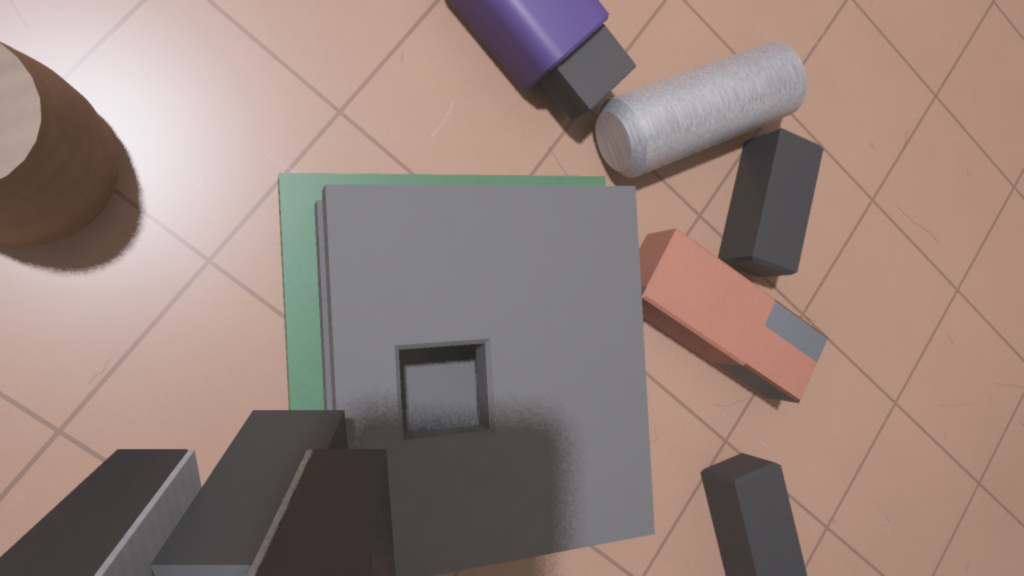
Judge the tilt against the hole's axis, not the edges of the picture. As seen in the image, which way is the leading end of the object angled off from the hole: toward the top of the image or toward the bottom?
top
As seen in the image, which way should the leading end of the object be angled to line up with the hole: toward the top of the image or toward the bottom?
bottom
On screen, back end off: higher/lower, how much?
Lower, 23°
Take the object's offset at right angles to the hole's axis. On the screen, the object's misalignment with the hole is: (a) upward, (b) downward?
(b) downward
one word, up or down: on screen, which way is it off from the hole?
down
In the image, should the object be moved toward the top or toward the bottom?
Top
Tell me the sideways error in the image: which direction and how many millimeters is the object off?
Left, 20.2 mm
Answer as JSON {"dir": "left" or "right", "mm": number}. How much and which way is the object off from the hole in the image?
{"dir": "left", "mm": 20.2}
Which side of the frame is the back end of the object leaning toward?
Left
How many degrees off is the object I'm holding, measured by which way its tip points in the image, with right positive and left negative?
18°
